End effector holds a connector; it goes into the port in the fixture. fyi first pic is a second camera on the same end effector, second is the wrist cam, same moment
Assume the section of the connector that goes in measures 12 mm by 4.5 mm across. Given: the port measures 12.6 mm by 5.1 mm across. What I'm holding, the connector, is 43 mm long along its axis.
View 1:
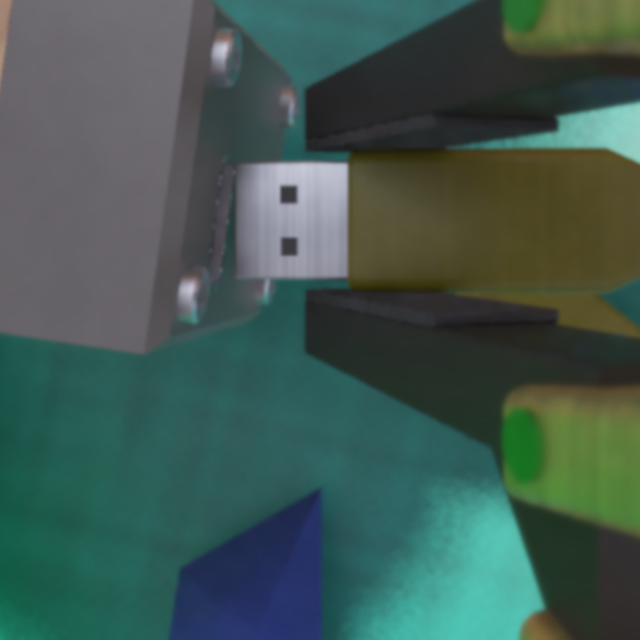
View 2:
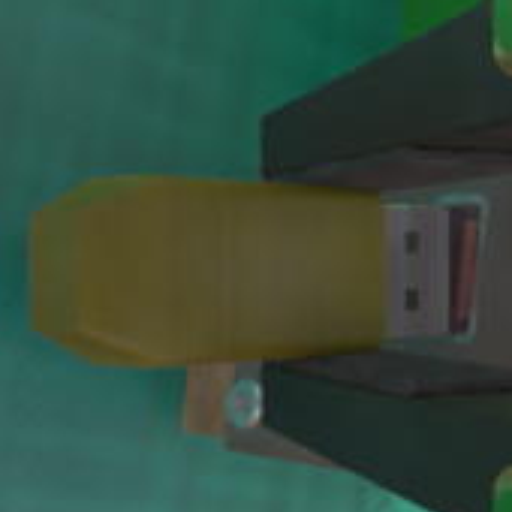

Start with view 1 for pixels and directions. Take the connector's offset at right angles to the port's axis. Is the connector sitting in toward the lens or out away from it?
out
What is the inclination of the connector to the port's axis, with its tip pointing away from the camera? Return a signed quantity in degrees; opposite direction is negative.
+1
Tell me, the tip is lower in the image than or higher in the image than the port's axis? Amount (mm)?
1 mm higher
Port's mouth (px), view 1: [221, 223]
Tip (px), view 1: [239, 220]
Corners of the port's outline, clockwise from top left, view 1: [224, 160], [235, 164], [218, 283], [207, 284]
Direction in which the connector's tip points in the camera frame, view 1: [-0.99, 0.00, 0.11]
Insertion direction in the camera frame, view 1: [-0.99, -0.13, 0.10]
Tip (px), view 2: [432, 271]
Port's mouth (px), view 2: [454, 268]
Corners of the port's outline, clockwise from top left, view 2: [440, 203], [482, 202], [468, 335], [426, 332]
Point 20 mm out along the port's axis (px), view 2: [308, 236]
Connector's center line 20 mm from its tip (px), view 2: [283, 271]
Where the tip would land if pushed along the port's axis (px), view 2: [441, 273]
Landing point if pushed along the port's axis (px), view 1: [225, 218]
